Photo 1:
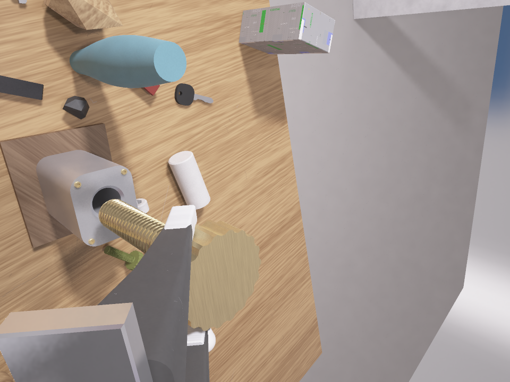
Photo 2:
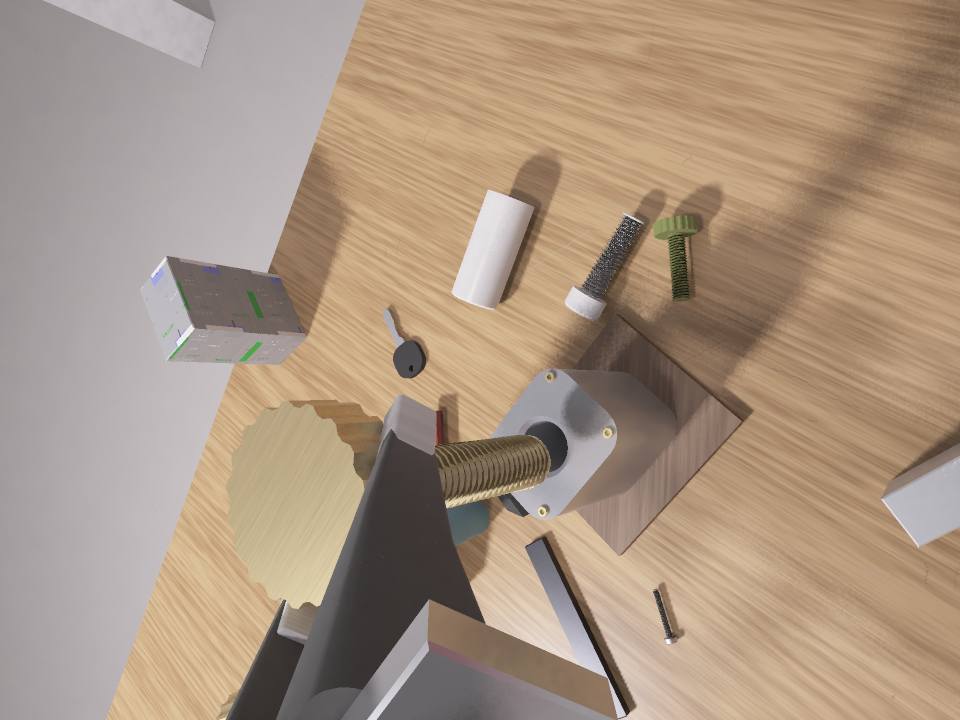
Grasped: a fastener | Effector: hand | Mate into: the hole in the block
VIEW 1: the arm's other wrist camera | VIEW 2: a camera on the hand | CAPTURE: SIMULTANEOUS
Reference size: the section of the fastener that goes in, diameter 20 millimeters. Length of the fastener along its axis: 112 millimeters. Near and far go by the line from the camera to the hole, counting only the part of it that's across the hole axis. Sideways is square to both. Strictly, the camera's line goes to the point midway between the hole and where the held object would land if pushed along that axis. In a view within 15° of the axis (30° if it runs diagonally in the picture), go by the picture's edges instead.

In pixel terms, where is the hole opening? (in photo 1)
(108, 202)
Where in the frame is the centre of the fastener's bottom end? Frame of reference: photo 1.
(112, 213)
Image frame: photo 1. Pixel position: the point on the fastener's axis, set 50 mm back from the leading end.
(152, 237)
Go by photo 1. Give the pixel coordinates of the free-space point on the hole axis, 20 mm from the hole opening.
(121, 210)
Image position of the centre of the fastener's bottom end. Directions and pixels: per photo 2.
(528, 460)
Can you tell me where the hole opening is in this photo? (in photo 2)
(542, 447)
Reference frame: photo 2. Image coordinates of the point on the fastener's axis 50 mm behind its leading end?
(447, 475)
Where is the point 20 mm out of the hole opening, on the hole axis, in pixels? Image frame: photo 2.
(516, 450)
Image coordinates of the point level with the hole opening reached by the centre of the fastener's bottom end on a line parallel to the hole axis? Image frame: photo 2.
(552, 456)
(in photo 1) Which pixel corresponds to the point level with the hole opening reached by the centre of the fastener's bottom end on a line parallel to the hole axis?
(100, 205)
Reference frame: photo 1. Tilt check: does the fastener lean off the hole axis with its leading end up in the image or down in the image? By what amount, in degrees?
0°
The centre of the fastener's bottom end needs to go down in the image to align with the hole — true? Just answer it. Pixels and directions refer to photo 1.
No
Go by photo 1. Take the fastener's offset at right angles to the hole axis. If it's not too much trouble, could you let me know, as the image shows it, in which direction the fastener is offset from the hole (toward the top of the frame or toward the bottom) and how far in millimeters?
Toward the bottom of the frame, 4.4 mm
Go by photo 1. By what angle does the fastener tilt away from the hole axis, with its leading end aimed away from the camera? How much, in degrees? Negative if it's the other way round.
0
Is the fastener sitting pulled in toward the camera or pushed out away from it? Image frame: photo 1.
Pulled in toward the camera, 3.6 mm.
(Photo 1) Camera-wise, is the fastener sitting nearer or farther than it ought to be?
nearer
